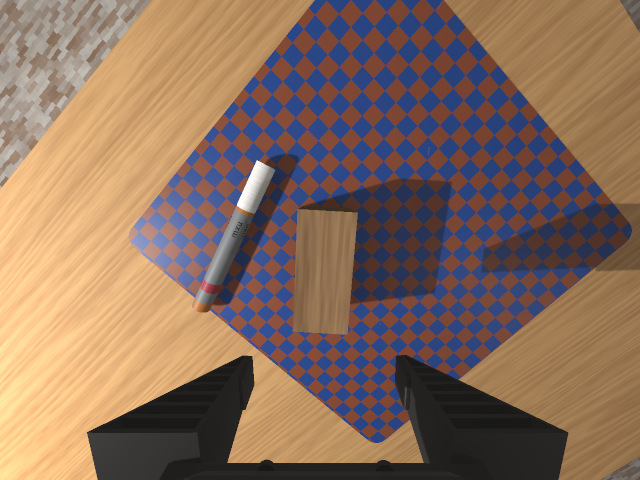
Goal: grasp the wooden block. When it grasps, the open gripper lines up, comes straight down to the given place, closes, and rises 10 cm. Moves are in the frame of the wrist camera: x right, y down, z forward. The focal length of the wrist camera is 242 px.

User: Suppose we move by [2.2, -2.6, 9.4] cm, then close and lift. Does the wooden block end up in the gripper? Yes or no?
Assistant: No

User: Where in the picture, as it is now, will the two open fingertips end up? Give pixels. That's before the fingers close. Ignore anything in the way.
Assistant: [306, 286] and [387, 285]

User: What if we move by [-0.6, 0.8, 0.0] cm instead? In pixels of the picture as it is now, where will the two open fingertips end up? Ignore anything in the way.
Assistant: [242, 386] and [384, 386]

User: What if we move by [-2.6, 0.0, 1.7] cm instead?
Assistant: [217, 354] and [341, 354]
